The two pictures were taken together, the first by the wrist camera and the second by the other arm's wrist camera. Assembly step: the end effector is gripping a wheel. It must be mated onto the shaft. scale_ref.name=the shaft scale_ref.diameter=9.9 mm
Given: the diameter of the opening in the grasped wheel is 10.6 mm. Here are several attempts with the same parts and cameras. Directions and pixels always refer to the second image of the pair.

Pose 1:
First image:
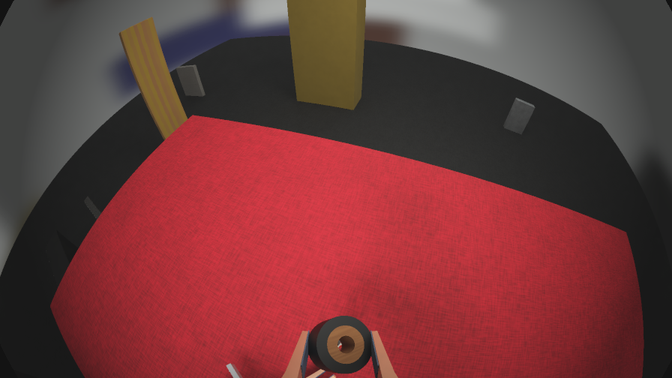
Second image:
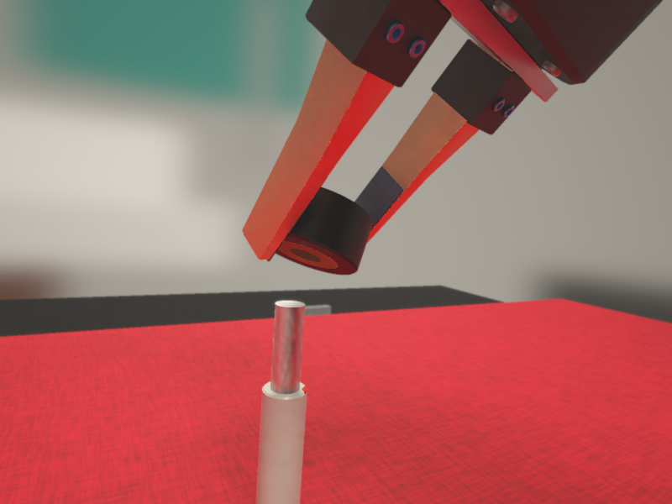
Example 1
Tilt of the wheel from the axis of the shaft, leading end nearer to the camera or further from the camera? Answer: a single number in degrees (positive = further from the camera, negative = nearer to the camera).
-20
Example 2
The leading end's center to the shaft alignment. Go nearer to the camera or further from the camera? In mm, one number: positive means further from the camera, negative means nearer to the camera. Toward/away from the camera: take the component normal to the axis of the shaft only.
3.6
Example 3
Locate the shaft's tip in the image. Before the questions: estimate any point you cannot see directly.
(290, 304)

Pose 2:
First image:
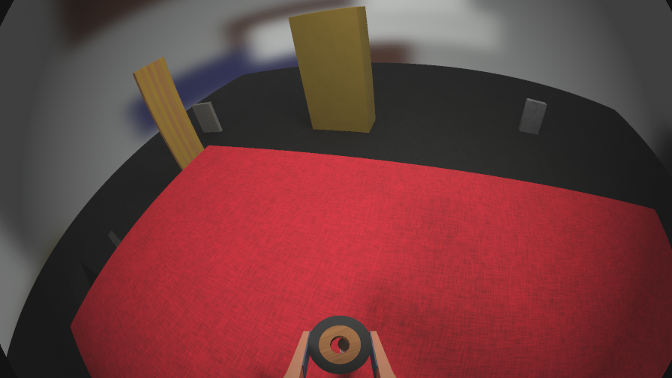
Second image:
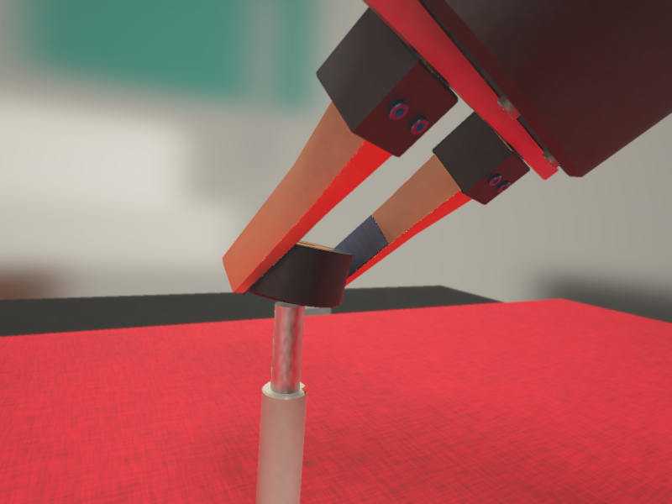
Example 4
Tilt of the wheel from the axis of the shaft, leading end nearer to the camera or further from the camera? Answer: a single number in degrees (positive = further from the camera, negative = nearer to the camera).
-2
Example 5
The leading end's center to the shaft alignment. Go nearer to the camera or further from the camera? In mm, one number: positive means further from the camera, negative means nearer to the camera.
3.6
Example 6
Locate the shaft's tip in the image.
(290, 304)

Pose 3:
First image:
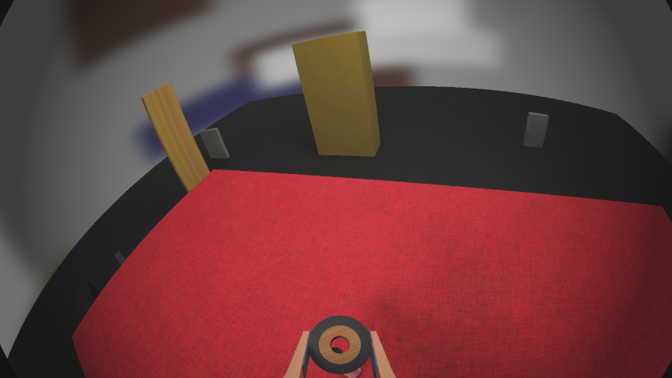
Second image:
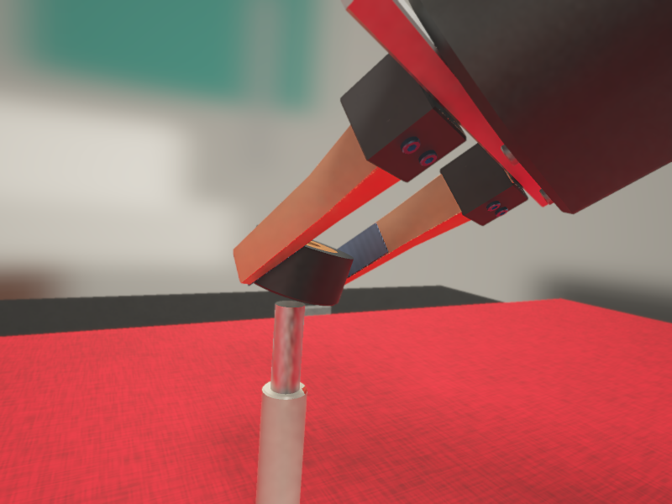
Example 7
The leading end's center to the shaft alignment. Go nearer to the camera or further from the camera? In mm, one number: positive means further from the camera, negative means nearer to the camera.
-5.9
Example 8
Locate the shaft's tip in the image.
(290, 304)

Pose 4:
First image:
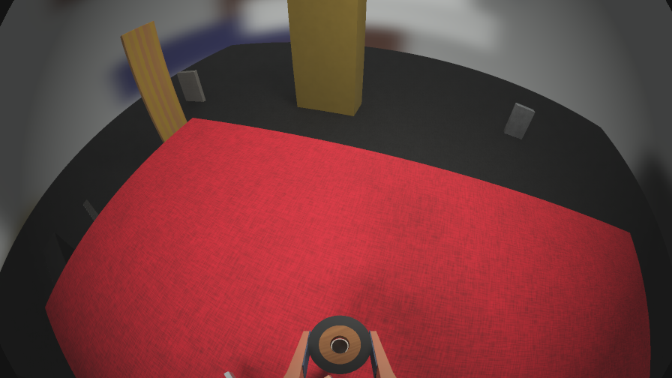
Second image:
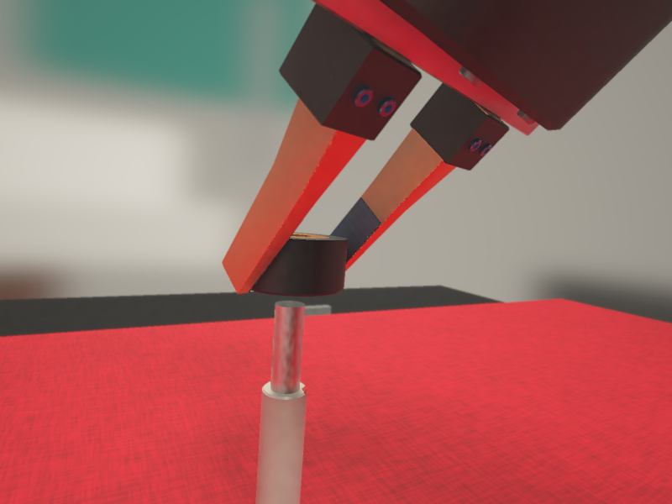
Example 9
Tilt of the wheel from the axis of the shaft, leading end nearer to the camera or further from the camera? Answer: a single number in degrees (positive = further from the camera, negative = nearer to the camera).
0
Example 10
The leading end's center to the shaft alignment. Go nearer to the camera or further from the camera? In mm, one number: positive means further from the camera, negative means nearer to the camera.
0.0
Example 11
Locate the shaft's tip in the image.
(290, 304)

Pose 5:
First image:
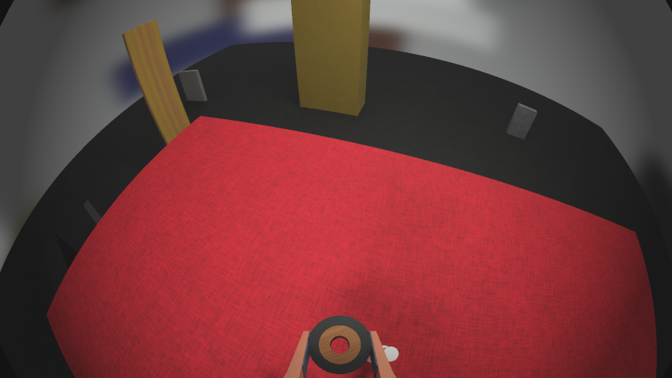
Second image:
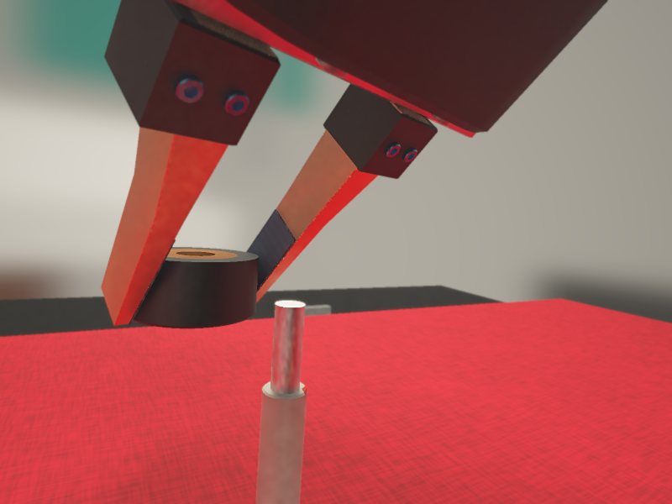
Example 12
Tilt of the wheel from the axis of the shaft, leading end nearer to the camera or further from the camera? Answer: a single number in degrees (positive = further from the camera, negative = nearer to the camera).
0
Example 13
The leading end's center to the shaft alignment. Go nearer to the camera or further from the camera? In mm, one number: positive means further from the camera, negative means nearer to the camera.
13.4
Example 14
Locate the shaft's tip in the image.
(290, 304)
